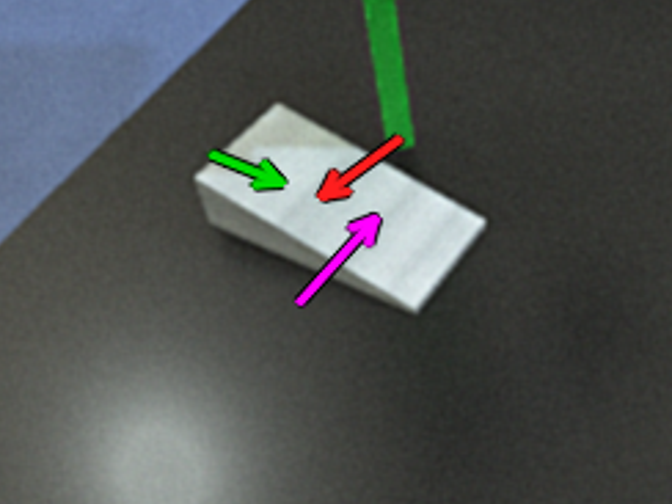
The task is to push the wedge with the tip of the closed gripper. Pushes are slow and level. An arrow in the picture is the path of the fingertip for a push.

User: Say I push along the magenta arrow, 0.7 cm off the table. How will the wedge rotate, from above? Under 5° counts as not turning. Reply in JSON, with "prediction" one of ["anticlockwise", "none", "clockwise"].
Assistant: {"prediction": "anticlockwise"}
